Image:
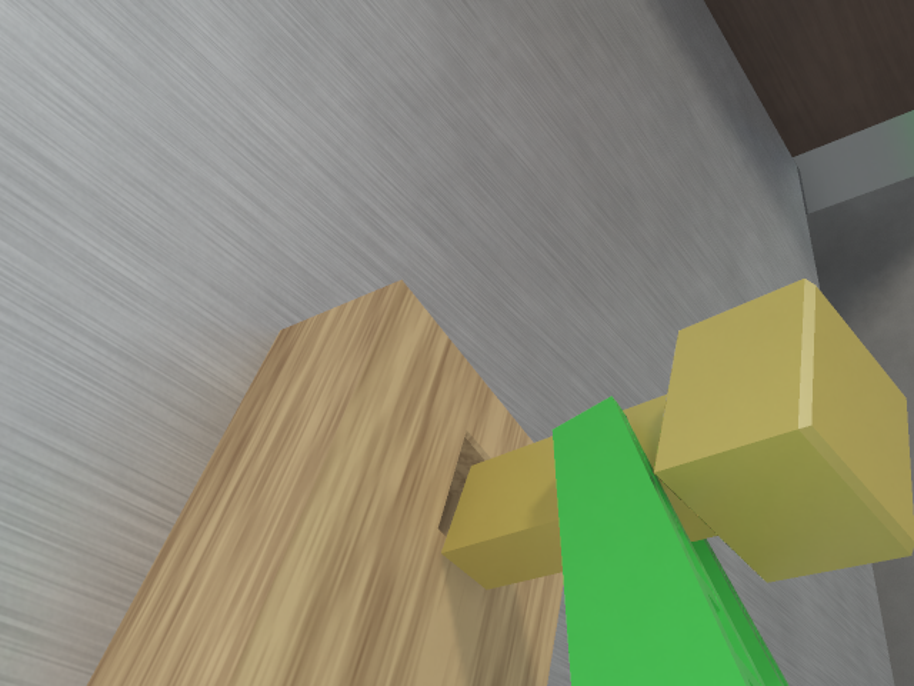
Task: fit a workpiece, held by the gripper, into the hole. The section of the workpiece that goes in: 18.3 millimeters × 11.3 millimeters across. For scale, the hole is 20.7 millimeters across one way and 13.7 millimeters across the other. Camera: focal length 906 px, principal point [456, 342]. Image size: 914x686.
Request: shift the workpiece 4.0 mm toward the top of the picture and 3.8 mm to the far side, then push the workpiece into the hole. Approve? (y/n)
No. Swing the workpiece's back end 3° toward the bottom of the picture and 10° to the far side, pivoting on its leading end. Then make that move, and slide it straight in.
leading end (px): [478, 526]
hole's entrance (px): [476, 502]
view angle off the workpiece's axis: 47°
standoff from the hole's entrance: 1.8 mm
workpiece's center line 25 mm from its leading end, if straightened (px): [606, 498]
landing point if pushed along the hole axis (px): [470, 528]
